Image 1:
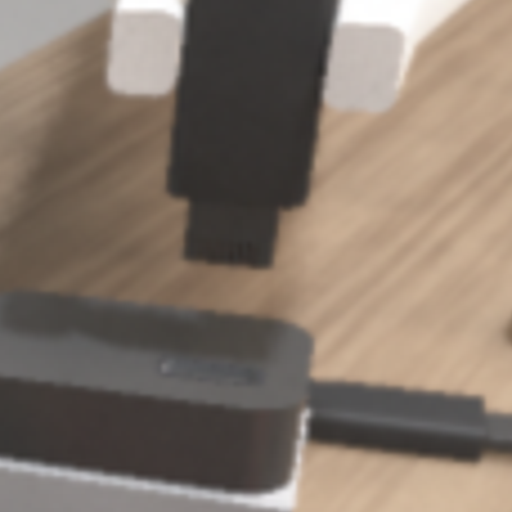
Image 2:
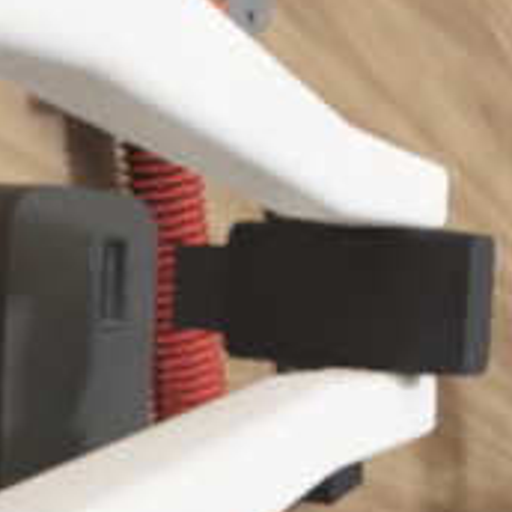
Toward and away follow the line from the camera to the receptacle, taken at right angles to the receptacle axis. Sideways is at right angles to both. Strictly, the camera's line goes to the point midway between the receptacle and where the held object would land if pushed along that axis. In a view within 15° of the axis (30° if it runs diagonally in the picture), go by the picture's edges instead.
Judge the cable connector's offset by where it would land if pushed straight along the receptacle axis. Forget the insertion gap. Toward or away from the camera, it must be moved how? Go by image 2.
Away from the camera
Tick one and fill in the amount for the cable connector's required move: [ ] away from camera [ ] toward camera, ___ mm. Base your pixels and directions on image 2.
Away from camera, 4.7 mm
